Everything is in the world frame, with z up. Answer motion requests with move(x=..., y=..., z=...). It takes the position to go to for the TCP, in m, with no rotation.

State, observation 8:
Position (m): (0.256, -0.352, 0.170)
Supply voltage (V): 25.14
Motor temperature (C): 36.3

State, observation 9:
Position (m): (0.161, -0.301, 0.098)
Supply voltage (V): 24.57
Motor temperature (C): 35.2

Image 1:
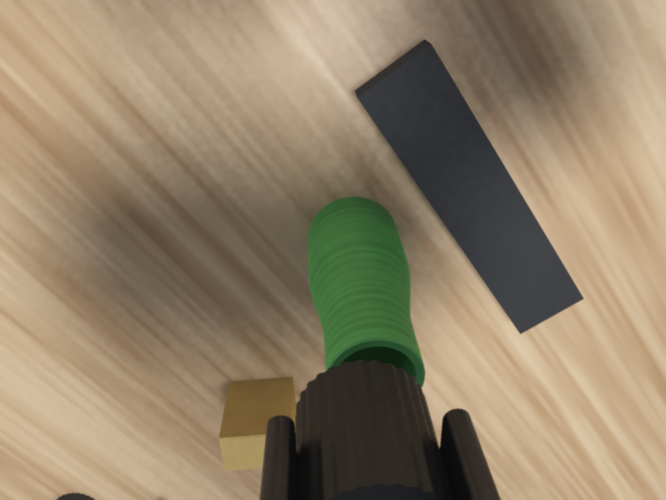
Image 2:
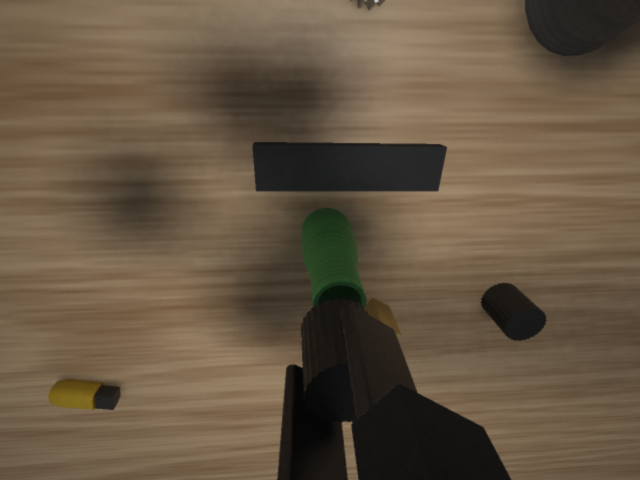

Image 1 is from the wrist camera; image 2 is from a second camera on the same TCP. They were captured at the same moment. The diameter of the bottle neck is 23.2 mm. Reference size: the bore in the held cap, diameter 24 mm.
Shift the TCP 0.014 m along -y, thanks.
move(x=0.161, y=-0.315, z=0.098)

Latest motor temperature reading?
35.2 C
